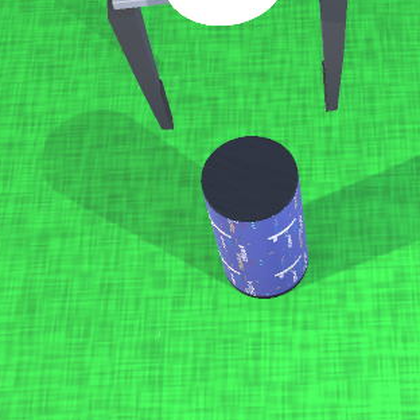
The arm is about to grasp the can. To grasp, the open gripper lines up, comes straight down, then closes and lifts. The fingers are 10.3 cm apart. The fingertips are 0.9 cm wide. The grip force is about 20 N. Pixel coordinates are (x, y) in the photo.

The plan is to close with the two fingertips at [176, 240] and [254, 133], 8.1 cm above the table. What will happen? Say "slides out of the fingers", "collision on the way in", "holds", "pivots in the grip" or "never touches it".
slides out of the fingers
